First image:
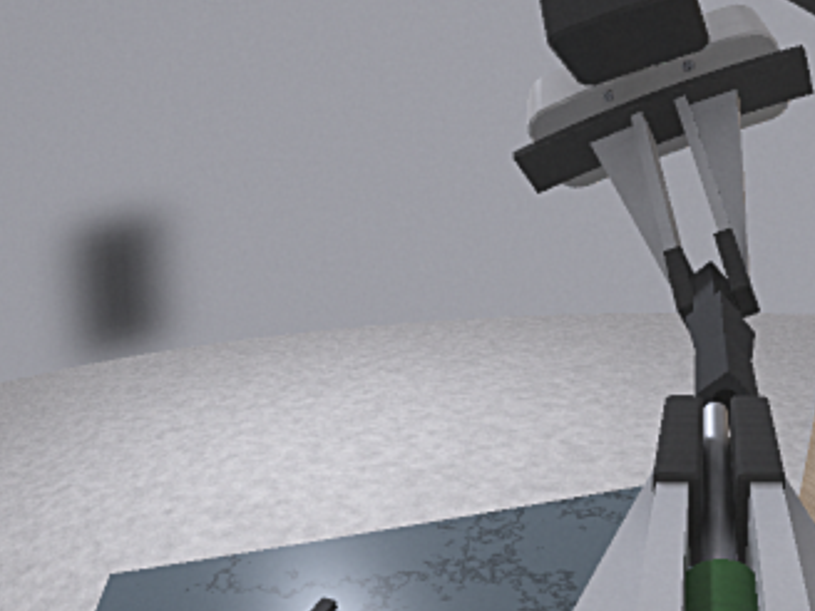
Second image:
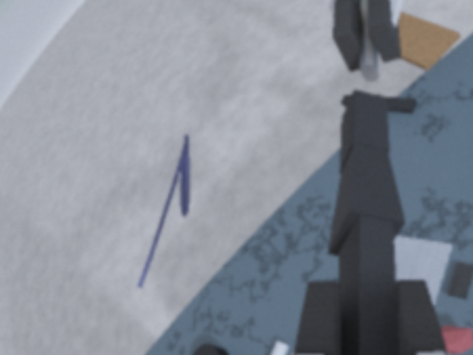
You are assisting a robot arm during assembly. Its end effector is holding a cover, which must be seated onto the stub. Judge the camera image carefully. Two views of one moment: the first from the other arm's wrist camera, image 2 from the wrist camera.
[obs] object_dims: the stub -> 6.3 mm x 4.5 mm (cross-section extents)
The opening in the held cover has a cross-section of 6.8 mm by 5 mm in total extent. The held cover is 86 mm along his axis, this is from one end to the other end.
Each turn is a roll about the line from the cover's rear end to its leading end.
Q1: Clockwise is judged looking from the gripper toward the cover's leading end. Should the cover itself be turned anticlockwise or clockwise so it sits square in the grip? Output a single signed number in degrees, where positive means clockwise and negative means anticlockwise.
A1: -19

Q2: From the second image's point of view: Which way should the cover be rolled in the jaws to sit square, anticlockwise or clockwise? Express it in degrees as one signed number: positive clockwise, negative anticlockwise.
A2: -19

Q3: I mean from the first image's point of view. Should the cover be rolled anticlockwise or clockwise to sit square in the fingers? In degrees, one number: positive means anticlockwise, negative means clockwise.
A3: -19

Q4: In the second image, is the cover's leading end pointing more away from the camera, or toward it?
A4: Away

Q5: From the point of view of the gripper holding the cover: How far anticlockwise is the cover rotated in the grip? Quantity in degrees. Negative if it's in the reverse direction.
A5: -19
